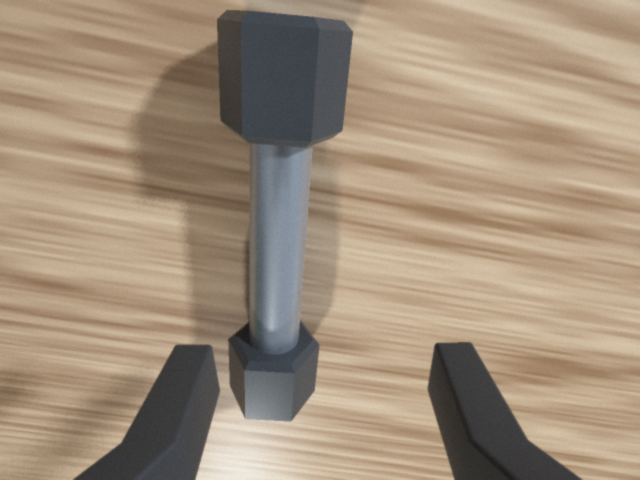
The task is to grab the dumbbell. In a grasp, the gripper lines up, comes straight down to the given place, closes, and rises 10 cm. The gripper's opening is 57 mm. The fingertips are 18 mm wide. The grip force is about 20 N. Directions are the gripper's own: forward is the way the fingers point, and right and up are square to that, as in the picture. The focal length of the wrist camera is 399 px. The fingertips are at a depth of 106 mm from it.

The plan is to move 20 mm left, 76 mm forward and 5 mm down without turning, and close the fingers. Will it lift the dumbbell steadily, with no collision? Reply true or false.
true
